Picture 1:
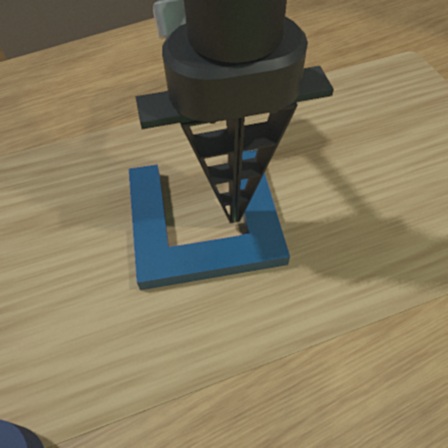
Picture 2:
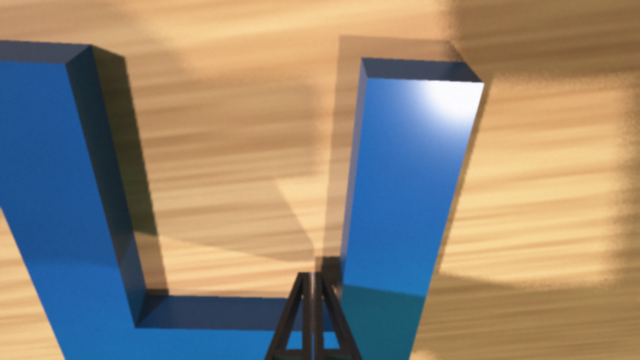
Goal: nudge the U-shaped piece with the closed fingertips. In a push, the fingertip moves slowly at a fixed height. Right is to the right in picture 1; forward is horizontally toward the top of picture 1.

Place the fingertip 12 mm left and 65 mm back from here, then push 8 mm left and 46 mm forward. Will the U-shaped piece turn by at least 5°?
No.
